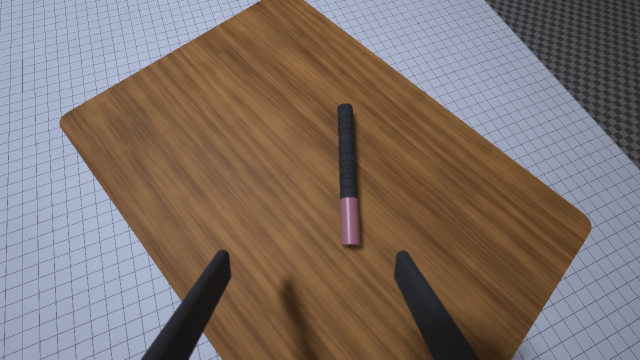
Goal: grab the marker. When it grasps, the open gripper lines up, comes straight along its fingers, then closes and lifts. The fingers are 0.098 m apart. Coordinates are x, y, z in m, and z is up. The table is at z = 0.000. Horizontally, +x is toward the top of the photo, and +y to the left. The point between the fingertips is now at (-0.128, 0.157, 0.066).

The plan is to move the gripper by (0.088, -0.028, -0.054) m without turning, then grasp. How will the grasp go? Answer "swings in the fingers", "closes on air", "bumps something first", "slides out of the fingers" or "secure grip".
secure grip

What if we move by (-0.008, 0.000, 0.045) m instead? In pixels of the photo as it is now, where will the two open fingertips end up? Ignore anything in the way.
(193, 283) and (430, 283)

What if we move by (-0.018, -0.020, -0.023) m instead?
(270, 292) and (416, 292)
